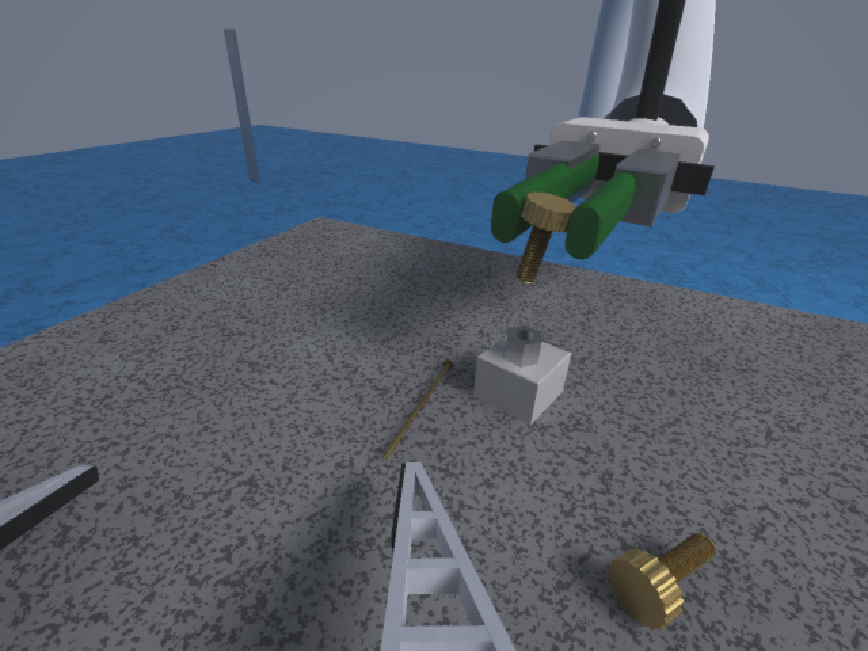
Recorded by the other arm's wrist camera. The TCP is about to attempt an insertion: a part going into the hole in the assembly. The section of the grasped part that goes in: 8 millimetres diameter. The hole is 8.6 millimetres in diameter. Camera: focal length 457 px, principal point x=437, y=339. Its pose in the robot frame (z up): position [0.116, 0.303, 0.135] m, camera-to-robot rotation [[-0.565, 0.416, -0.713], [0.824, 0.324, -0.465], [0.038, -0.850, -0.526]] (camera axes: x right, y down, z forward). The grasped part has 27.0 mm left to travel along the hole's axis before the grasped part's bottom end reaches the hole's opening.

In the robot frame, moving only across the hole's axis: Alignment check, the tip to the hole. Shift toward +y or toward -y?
+y
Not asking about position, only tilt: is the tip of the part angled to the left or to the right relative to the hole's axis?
Left
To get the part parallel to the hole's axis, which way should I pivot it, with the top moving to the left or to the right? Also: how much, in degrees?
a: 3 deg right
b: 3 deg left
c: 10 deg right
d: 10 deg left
d
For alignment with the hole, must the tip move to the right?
Yes
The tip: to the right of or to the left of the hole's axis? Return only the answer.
Left
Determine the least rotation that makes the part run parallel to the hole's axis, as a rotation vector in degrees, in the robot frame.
[10, 1, 0]
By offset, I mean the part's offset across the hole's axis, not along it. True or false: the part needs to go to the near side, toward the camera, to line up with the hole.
False
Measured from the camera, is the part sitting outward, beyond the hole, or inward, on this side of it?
Inward
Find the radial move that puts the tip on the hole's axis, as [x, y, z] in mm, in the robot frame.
[-3.5, 2.2, 0.0]
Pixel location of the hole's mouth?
x=524, y=334
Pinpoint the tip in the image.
x=524, y=278
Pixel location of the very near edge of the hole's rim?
x=523, y=339
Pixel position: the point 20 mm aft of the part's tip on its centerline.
x=541, y=232
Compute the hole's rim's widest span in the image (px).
20
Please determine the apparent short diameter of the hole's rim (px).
10
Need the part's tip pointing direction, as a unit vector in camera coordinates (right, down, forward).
[-0.20, 0.79, 0.58]
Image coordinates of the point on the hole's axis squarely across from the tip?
x=533, y=277
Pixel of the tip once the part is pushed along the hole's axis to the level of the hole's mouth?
x=516, y=336
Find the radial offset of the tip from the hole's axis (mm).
4.1
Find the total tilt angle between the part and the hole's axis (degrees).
10
